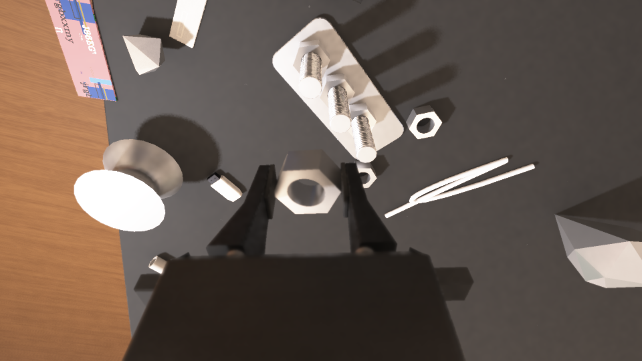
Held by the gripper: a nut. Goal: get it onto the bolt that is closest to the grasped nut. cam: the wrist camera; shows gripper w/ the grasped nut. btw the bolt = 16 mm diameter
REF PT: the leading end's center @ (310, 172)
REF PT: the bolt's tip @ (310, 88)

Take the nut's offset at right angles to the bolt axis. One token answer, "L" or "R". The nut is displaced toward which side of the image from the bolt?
R

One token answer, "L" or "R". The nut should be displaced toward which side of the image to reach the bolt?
L

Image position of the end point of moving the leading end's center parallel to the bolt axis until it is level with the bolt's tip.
(312, 94)

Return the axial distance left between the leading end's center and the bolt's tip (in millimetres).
85.2

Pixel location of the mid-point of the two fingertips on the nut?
(308, 174)

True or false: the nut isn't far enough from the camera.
False

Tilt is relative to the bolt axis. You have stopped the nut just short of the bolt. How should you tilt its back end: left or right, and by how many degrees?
Right, 6°

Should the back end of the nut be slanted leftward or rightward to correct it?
It should be slanted rightward.

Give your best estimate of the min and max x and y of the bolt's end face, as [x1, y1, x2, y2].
[299, 77, 321, 98]

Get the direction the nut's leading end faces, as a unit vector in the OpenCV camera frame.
[0.09, -0.67, 0.74]

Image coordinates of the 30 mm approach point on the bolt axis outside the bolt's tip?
(309, 108)

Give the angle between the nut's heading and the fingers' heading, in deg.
7

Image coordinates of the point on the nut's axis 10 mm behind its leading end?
(307, 187)
